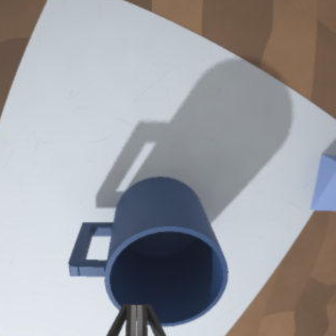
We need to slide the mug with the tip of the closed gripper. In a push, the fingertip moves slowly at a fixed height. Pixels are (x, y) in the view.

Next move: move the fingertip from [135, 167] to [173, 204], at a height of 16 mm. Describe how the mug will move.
It slides, and turns clockwise by about 30° (seen from above).
